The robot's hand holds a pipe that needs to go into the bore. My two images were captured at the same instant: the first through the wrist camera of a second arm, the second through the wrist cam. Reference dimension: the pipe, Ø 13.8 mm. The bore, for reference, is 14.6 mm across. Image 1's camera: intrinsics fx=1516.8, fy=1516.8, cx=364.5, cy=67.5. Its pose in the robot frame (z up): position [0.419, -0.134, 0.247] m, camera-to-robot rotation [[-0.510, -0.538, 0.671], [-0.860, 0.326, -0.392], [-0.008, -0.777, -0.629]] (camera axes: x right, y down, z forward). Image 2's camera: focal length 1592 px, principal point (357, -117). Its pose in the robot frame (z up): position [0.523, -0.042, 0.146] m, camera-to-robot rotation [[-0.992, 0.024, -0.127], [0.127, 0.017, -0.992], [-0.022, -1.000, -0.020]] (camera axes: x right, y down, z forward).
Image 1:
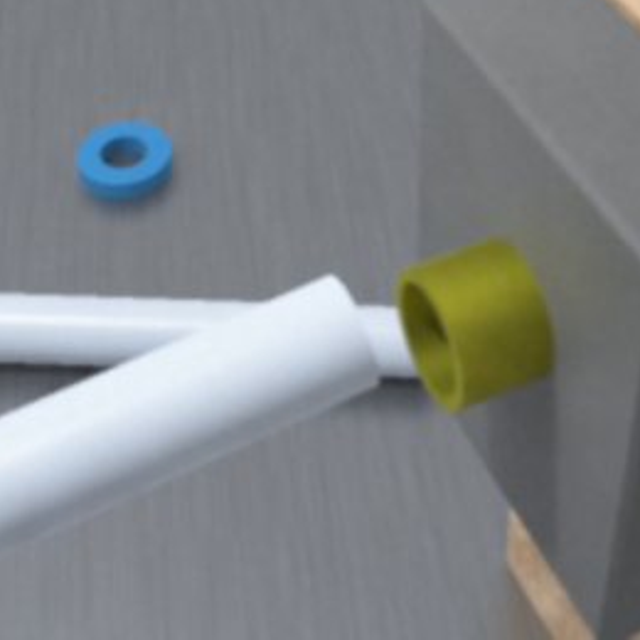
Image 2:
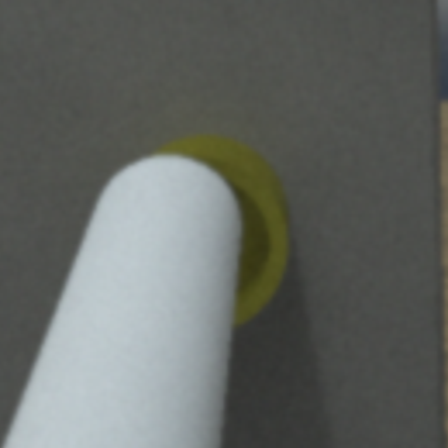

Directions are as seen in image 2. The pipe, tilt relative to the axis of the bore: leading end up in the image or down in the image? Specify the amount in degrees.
Up, 6 degrees
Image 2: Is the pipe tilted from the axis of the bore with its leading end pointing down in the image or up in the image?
Up
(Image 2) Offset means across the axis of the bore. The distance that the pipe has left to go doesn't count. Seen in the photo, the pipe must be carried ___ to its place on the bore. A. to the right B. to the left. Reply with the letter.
A
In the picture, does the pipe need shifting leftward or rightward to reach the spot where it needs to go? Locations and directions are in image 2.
It needs shifting rightward.
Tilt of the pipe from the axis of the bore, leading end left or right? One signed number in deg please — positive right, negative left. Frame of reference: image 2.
-1
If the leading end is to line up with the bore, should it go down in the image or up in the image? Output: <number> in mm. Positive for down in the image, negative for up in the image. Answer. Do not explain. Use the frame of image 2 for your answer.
4.0
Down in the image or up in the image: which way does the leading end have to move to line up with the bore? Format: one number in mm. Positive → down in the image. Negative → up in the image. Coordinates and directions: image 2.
4.0
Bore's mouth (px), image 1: (427, 340)
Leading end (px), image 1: (352, 330)
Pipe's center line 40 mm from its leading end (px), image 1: (26, 474)
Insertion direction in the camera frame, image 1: [0.91, -0.27, 0.33]
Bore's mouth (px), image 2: (197, 246)
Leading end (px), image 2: (167, 227)
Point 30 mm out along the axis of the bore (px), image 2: (171, 337)
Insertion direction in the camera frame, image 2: [-0.03, -0.02, 1.00]
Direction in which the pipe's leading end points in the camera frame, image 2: [-0.04, -0.12, 0.99]
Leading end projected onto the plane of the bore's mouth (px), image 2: (175, 206)
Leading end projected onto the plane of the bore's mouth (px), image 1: (420, 305)
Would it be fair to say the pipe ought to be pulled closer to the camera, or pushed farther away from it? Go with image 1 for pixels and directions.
pushed
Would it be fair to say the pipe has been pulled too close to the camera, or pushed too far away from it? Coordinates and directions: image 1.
pulled
